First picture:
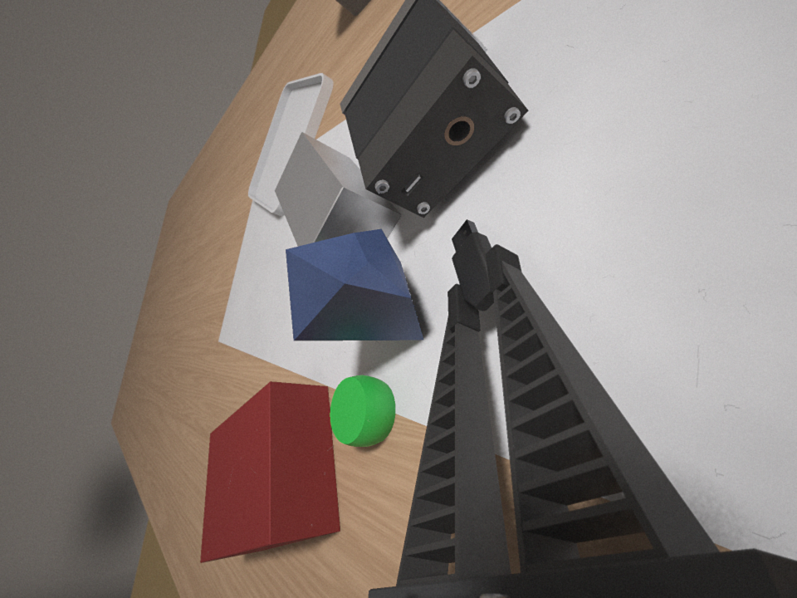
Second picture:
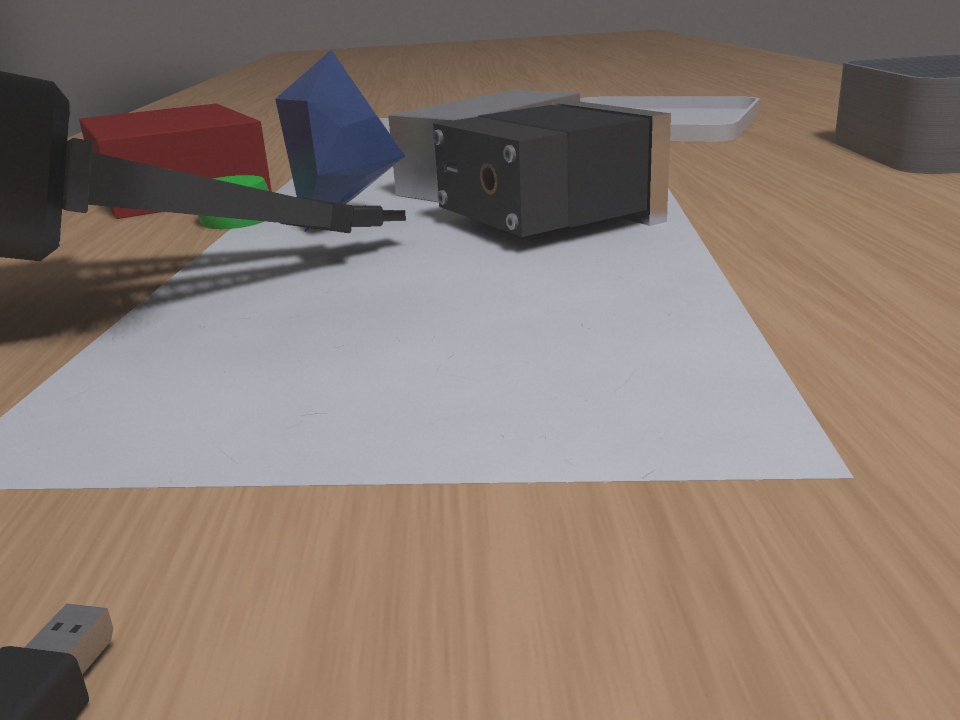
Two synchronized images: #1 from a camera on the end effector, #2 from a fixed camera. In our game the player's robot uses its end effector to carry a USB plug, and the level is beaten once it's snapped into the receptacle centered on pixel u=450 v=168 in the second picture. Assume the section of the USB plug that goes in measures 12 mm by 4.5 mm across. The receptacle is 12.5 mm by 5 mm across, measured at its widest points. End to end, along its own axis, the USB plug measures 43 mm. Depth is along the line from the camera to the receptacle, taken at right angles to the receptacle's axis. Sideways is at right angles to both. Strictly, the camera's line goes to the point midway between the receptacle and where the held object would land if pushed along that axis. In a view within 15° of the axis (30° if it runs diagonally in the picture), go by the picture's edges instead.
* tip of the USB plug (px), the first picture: [462, 230]
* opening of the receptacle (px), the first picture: [412, 184]
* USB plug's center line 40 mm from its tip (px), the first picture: [486, 295]
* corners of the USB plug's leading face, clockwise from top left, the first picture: [466, 218], [474, 222], [458, 242], [451, 238]
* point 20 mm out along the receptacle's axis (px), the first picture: [422, 213]
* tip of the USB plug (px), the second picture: [399, 215]
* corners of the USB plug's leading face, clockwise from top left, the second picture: [392, 209], [405, 210], [406, 220], [392, 220]
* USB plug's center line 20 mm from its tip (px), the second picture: [357, 216]
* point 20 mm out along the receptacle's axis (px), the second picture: [410, 174]
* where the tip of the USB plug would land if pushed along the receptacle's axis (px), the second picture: [460, 203]
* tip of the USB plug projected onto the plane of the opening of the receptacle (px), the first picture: [443, 186]
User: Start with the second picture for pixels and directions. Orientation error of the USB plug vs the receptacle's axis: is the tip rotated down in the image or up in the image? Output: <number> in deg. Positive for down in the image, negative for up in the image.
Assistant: +9
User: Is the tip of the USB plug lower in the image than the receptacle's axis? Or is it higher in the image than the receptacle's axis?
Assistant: lower
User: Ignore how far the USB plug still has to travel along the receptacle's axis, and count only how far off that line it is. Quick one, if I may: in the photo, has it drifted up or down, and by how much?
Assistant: Down, 16 mm
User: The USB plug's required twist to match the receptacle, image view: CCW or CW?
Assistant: CW
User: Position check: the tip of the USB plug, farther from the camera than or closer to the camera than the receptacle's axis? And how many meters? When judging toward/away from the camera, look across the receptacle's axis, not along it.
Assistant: closer, 0.003 m
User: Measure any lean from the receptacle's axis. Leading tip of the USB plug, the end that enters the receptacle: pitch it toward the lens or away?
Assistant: Toward the lens
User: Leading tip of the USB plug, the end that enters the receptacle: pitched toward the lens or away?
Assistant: Away
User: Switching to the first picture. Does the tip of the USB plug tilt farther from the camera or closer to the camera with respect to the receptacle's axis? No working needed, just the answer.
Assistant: farther
